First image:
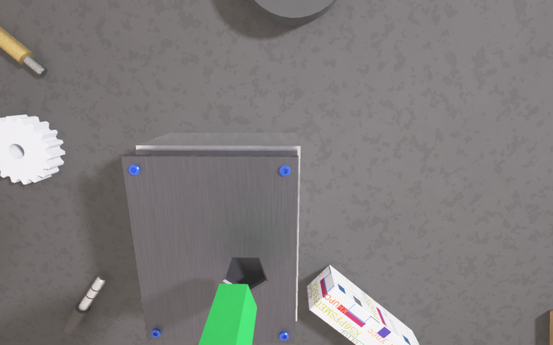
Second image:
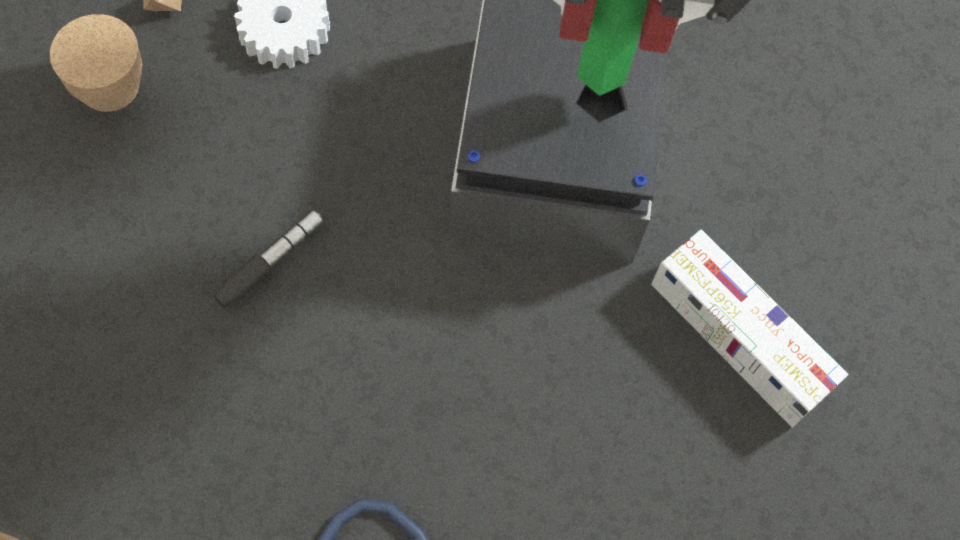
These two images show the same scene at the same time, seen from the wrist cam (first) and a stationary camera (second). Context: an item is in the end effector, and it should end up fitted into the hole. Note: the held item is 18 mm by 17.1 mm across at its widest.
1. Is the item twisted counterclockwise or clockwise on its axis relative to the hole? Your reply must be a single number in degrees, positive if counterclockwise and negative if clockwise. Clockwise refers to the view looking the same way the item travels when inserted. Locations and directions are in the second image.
0

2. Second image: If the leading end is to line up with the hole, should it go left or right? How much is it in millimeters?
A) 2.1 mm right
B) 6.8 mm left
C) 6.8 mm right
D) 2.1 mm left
A
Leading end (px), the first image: (234, 300)
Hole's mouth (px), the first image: (245, 274)
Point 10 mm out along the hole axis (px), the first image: (242, 289)
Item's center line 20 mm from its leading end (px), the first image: (224, 341)
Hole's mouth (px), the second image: (601, 97)
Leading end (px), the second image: (602, 73)
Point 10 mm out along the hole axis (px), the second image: (605, 84)
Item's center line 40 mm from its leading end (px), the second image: (617, 10)
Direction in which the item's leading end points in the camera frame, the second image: [-0.04, 0.39, 0.92]
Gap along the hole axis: 17.0 mm
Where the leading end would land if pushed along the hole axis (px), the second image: (596, 97)
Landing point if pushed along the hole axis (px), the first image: (240, 275)
